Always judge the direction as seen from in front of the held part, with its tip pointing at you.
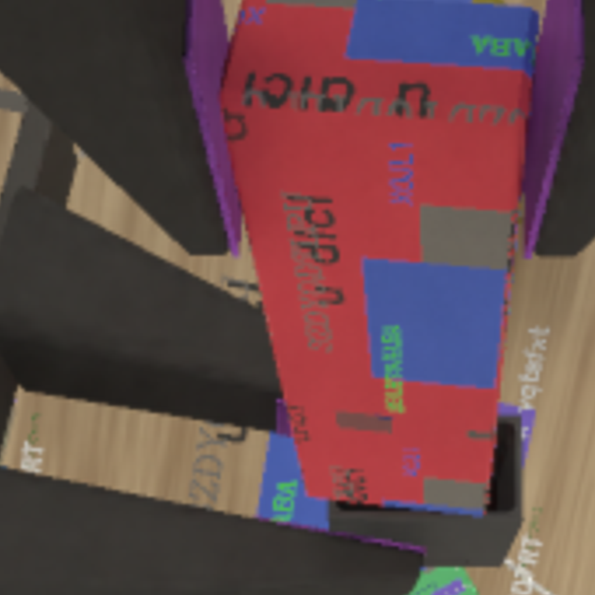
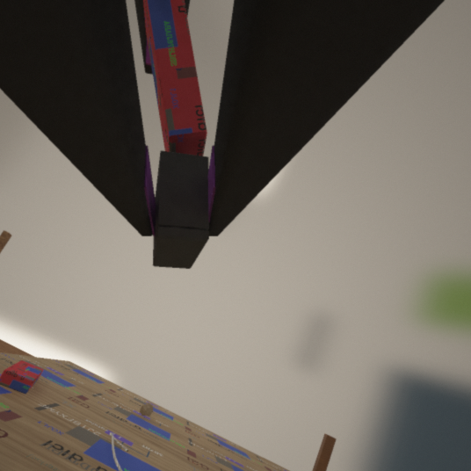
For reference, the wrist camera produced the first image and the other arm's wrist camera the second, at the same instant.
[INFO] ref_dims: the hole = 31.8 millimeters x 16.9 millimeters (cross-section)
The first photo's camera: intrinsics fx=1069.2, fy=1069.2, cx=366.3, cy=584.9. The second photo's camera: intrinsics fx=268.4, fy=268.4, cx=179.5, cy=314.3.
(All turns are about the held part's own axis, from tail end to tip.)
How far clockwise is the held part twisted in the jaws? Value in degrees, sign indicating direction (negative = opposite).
-8
